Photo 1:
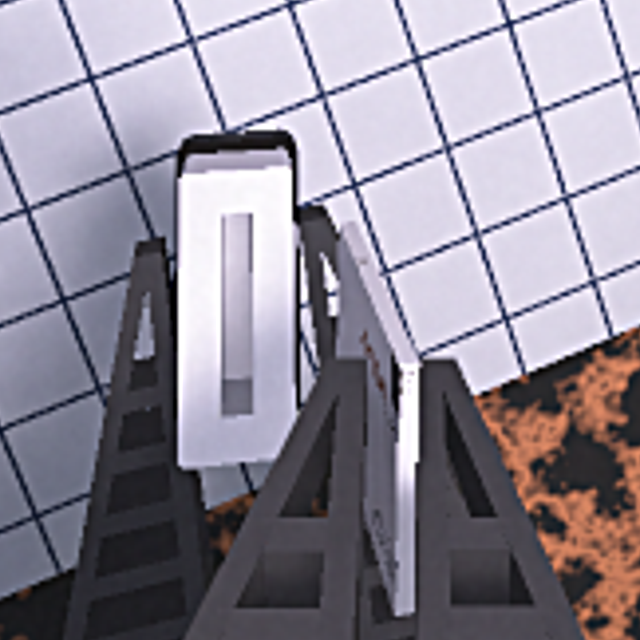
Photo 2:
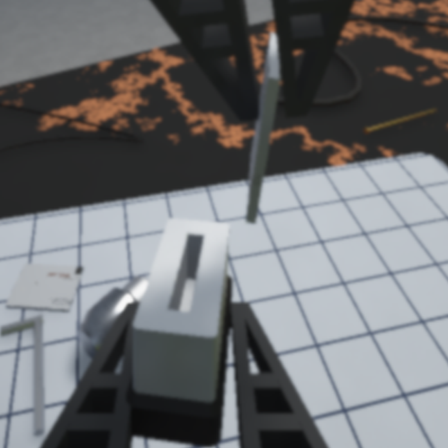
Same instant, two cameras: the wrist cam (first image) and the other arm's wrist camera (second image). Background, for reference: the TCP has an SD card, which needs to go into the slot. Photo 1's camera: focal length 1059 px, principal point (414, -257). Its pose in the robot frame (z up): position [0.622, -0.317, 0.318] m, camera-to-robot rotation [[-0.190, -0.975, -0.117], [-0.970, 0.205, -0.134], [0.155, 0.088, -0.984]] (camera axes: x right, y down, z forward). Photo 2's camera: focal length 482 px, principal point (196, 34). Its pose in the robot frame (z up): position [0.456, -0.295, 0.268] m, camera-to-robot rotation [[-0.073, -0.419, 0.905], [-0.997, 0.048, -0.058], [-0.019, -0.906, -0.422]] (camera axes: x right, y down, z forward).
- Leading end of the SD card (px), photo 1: (345, 317)
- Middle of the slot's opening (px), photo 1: (236, 313)
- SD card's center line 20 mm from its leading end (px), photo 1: (380, 414)
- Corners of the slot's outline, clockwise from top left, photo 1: (221, 215), (251, 213), (253, 414), (221, 418)
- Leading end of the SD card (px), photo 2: (253, 186)
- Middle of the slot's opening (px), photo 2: (188, 267)
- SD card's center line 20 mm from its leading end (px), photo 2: (266, 106)
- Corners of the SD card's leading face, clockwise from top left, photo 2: (251, 154), (259, 156), (255, 225), (245, 223)
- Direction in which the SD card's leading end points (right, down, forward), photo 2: [-0.09, 0.93, 0.35]
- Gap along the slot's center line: 18.3 mm
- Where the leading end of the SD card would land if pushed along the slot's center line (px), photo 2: (250, 261)
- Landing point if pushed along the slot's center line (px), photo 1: (333, 272)
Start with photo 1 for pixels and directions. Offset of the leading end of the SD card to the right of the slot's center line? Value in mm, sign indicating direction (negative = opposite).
13.9
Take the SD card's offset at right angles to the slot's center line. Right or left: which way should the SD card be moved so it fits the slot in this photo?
left
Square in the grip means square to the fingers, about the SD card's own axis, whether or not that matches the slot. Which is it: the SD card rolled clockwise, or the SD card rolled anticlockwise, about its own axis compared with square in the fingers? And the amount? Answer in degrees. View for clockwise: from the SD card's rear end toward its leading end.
1° clockwise
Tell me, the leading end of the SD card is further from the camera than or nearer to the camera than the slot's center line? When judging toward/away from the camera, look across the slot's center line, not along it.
Nearer
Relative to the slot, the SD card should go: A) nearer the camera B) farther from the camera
B
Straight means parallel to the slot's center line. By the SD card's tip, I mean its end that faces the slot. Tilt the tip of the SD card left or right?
Right
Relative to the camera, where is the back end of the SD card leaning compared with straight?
Away from the camera
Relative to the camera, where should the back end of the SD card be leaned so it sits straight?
Toward the camera
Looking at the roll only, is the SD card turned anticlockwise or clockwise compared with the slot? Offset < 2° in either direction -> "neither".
neither
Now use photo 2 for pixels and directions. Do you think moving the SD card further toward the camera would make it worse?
No
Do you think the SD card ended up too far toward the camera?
No
